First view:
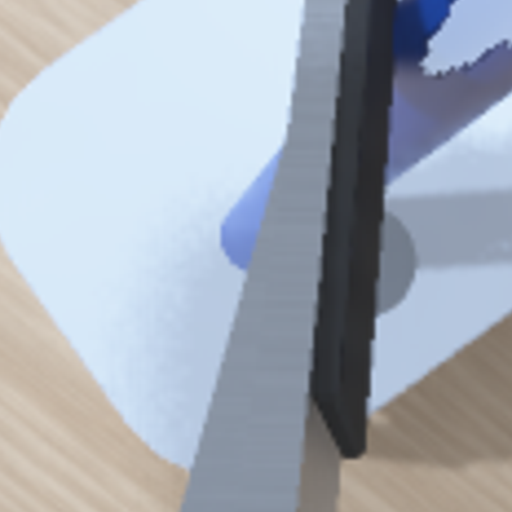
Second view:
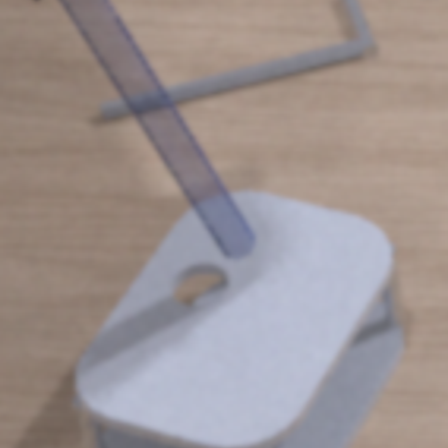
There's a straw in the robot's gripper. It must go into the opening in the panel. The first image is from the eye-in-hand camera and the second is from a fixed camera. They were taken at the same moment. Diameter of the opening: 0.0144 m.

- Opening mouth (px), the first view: (358,262)
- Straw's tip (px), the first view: (258,235)
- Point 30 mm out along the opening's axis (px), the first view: (322,287)
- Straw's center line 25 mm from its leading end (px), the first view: (282,211)
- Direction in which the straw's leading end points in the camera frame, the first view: [-0.28, 0.22, 0.93]
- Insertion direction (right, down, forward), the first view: [-0.02, 0.05, 1.00]
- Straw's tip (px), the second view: (238,243)
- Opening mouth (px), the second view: (200,284)
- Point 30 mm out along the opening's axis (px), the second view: (182,197)
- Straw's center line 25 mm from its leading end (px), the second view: (207,195)
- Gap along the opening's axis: 11.9 mm
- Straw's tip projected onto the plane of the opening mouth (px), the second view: (244,277)
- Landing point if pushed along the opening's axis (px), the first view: (275,227)
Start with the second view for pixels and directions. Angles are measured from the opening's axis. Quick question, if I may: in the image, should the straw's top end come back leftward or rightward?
It should come back 11° rightward.
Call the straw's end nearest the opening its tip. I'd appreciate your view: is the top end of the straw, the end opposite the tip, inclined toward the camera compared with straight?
Yes
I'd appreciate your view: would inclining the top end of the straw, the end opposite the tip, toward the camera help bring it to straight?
No
